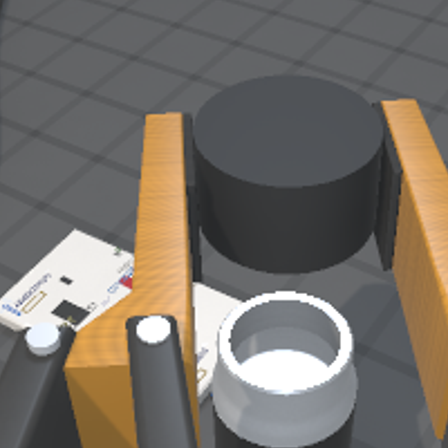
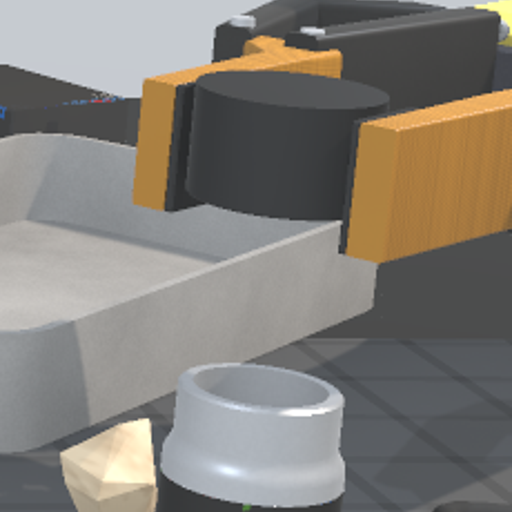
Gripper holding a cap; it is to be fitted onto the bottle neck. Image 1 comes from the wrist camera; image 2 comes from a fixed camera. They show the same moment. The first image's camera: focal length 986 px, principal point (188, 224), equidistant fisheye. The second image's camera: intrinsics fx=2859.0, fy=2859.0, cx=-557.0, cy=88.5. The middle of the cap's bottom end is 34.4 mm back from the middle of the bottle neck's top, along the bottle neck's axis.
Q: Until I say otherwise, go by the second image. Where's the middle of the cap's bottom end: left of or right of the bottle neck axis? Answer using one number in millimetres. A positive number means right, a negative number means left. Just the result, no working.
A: 0
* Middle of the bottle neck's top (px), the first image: (285, 339)
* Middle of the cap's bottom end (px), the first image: (287, 213)
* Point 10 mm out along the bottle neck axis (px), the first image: (285, 305)
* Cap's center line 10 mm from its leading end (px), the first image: (287, 170)
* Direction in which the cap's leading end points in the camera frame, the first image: [0.06, 0.75, 0.66]
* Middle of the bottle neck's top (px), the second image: (260, 386)
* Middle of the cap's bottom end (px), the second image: (280, 198)
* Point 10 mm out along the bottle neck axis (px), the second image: (266, 332)
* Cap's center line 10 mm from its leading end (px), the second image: (286, 142)
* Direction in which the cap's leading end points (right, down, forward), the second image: [-0.04, 0.98, 0.21]
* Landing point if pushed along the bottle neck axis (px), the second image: (260, 386)
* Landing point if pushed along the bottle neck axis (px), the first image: (285, 339)
